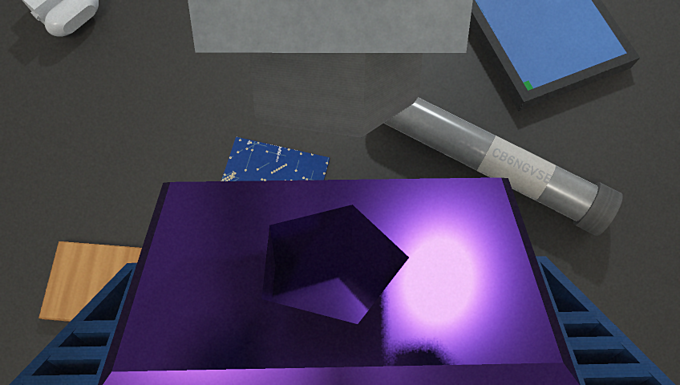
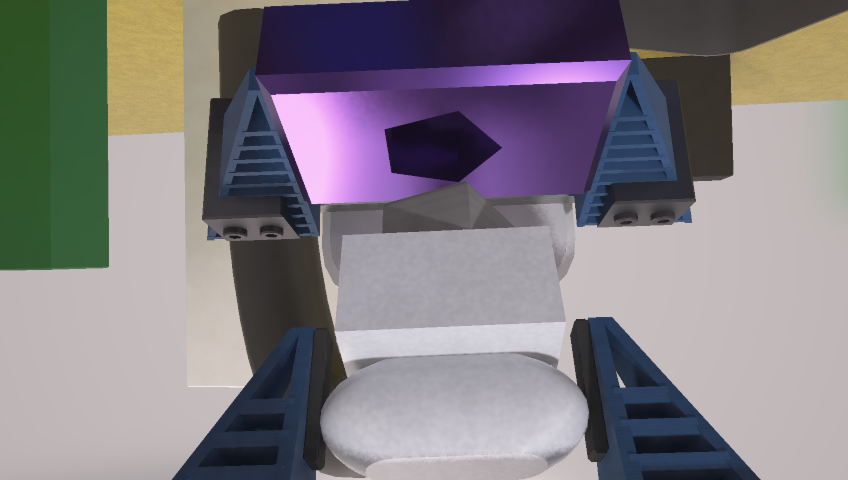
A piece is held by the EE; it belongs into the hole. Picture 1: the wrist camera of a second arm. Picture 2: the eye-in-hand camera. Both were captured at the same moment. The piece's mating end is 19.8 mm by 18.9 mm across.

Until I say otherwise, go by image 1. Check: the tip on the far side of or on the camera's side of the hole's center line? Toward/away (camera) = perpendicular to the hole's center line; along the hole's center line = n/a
Far side
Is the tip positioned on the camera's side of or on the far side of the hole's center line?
Far side
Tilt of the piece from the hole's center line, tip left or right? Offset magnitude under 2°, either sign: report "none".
none
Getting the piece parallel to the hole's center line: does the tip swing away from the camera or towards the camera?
Away
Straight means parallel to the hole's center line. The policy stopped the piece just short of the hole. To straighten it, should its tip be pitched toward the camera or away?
Its tip should be pitched away from the camera.
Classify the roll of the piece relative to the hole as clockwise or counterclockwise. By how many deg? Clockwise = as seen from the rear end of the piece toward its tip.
0°
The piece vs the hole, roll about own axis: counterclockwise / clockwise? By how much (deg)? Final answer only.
0°
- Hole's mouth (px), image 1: [330, 258]
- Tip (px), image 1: [332, 103]
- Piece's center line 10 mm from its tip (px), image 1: [331, 18]
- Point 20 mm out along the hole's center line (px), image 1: [326, 143]
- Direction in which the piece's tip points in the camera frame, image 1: [-0.01, 0.85, 0.53]
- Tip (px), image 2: [445, 228]
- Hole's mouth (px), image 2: [439, 150]
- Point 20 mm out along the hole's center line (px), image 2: [442, 255]
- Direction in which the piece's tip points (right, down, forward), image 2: [-0.02, -0.76, 0.65]
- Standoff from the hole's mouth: 20 mm
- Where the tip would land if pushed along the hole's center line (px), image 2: [441, 120]
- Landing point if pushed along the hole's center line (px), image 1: [334, 215]
